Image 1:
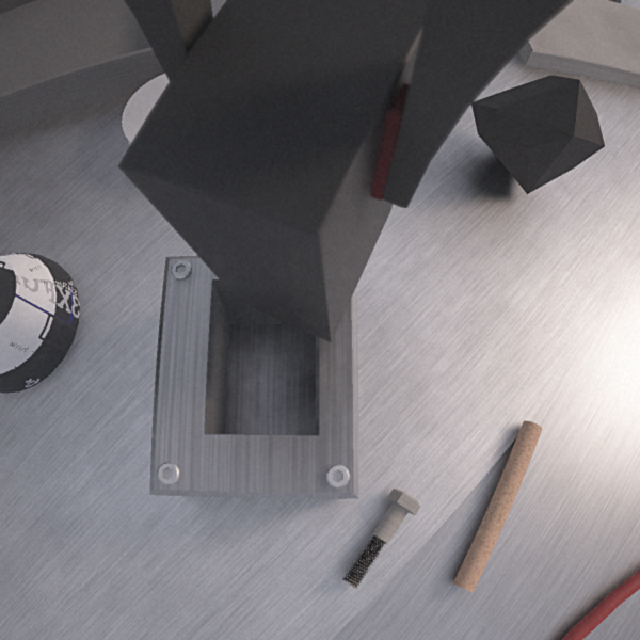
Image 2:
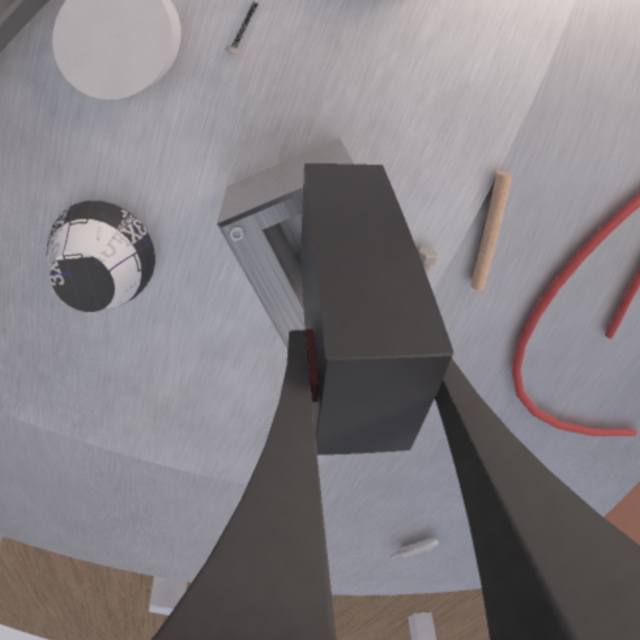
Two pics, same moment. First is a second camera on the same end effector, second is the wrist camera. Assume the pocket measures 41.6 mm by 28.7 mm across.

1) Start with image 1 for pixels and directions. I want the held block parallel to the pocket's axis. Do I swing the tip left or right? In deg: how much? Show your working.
Tip at (317, 254)
50 mm back along its center line: (302, 156)
If it were straight, that would be at (325, 115)
The difference has a component of 26.7 px left
At about 6.55 px/mm, that's 26.7 / 6.55 = 4.1 mm
Its back end leans asin(4.1 / 50) = 5° that way, so its tip points right
=> Left, 5 degrees
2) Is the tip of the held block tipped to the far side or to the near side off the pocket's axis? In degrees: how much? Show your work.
Tip at (317, 254)
50 mm back along its center line: (302, 156)
If it were straight, that would be at (325, 115)
The difference has a component of 37.1 px to the near side
At about 4.79 px/mm, that's 37.1 / 4.79 = 7.7 mm
Its back end leans asin(7.7 / 50) = 9° that way, so its tip points to the far side
=> Far side, 9 degrees
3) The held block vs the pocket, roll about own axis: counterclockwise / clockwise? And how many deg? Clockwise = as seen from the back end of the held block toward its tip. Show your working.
Across its tip, its midline runs from (272, 237) to (362, 274)
Matched to the pocket, that would run from (268, 256) to (366, 254)
So it's rolled about 24° clockwise
=> Clockwise, 24 degrees
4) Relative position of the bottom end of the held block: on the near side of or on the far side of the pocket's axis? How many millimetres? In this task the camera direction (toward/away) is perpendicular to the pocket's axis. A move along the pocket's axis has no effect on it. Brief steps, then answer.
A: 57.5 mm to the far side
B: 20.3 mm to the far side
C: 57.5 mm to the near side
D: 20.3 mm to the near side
Image 1: tip at (317, 254), pocket at (263, 353)
Image 2: tip at (339, 214), pocket at (321, 261)
Let g be the gap along the axis, d the offset away from image 1's camera, and s the offset to the right in image 1
s ≈ 14.8 mm
In image 1 it looks 20.1 mm out along the axis: 0.28 g + 0.94 d - 0.19 s = 20.1
In image 2 it looks -13.9 mm out along the axis: 0.49 g - 0.83 d - 0.25 s = -13.9
Solving: g = 13.6 mm, d = 20.3 mm
=> B
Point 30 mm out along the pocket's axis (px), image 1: (252, 312)
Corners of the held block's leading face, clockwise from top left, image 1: (303, 175), (391, 210), (331, 342), (240, 303)
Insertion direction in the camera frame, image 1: [0.00, 0.17, 0.99]
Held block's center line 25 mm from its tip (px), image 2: (349, 264)
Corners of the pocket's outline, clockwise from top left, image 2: (262, 229), (337, 198), (375, 291), (306, 317)
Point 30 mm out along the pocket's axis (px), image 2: (329, 308)
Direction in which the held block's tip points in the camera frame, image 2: [0.00, -0.63, 0.78]
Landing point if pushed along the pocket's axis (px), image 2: (334, 199)
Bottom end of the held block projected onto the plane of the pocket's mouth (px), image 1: (315, 277)
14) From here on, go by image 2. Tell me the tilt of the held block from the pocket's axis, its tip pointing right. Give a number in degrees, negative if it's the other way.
3
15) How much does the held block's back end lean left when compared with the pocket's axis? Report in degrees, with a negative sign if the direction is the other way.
3
